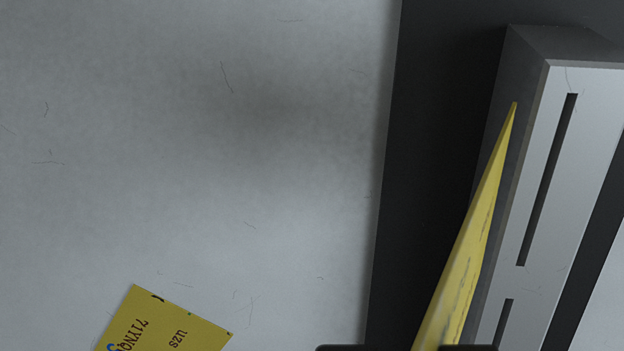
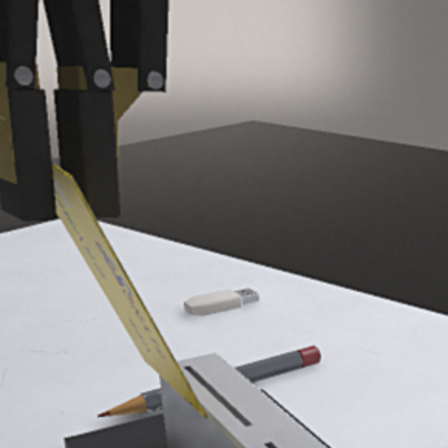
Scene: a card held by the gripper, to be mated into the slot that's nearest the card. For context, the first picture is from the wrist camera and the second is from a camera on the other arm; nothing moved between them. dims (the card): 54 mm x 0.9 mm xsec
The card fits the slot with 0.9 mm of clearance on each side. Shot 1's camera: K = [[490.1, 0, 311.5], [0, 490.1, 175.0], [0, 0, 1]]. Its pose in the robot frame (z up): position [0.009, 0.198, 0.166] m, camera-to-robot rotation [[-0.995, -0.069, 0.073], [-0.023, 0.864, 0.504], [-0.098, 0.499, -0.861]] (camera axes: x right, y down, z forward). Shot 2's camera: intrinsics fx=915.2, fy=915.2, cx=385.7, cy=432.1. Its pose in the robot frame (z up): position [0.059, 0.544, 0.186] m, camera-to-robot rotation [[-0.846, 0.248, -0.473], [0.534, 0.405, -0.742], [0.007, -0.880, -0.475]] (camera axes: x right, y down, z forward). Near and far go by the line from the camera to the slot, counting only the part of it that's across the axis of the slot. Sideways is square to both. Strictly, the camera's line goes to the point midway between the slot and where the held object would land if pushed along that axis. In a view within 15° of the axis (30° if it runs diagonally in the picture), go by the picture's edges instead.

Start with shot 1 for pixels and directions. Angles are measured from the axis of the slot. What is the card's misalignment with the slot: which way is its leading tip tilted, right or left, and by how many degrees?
Right, 18 degrees
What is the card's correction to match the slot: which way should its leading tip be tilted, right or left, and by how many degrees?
Left, 18 degrees
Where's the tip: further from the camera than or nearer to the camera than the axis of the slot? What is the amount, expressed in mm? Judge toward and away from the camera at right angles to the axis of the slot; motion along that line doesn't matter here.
8 mm nearer
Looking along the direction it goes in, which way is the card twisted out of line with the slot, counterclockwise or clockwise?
It's twisted 2° counterclockwise out of line.
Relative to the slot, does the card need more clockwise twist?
Yes.
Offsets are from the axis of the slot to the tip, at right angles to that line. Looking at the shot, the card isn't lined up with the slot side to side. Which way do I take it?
Right
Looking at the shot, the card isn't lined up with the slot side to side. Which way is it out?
Left
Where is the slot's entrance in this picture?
(543, 188)
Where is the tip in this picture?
(494, 196)
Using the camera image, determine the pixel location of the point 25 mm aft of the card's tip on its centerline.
(476, 249)
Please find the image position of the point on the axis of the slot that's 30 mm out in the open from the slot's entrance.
(584, 258)
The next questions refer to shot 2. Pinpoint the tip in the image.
(174, 387)
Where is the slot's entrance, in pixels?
(215, 394)
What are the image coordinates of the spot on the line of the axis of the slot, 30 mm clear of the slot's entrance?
(208, 313)
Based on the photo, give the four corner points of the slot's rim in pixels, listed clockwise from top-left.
(183, 367), (189, 365), (253, 425), (245, 426)
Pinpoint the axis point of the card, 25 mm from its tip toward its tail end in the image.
(140, 329)
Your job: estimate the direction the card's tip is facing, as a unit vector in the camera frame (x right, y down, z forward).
[0.29, 0.72, 0.62]
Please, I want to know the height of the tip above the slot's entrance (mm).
6
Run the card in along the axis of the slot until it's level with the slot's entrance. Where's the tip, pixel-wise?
(176, 403)
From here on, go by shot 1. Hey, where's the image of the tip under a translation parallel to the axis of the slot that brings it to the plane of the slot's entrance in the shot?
(489, 184)
